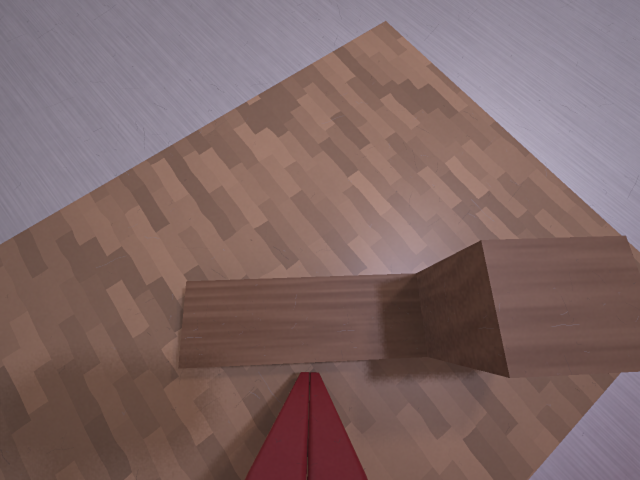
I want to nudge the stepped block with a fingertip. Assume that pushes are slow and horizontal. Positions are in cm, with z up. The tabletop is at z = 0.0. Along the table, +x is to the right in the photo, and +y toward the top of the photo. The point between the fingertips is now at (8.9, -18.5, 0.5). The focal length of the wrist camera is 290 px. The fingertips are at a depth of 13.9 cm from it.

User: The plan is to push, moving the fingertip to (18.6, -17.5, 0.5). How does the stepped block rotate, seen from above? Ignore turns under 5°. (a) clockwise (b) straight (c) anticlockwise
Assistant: b

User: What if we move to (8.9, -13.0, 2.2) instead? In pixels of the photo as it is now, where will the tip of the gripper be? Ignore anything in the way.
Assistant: (310, 258)

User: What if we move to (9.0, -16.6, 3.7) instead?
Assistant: (311, 341)

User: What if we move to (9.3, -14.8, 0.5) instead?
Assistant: (317, 301)

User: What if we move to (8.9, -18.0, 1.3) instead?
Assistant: (309, 369)

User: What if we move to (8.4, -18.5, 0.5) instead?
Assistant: (299, 379)
